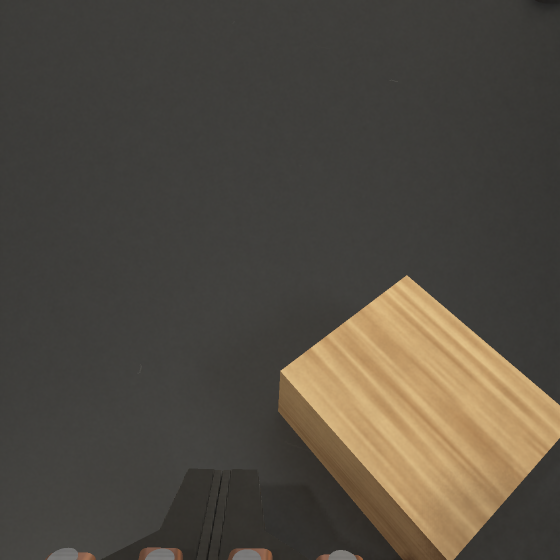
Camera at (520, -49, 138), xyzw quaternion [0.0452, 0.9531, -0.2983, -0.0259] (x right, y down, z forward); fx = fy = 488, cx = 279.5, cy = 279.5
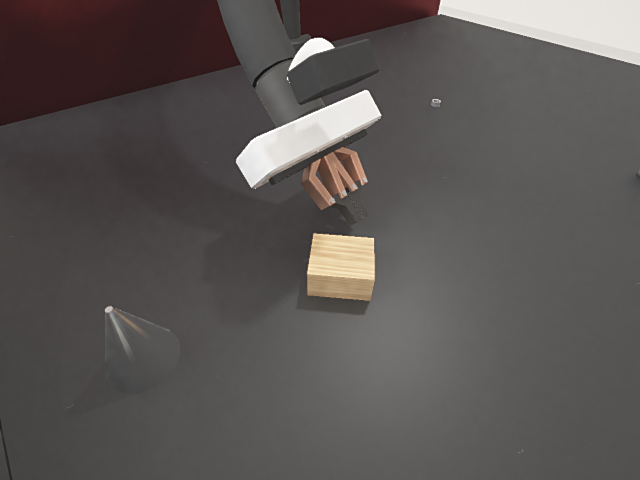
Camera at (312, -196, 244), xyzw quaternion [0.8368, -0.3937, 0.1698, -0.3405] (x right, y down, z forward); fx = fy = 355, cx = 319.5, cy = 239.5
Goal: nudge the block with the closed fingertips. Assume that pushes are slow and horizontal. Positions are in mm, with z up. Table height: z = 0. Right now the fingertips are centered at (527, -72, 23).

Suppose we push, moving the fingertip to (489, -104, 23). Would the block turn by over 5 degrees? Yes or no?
Yes

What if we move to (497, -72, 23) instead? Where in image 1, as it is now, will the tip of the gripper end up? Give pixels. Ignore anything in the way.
(358, 480)

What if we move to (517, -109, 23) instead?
(255, 341)

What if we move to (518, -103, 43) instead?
(254, 320)
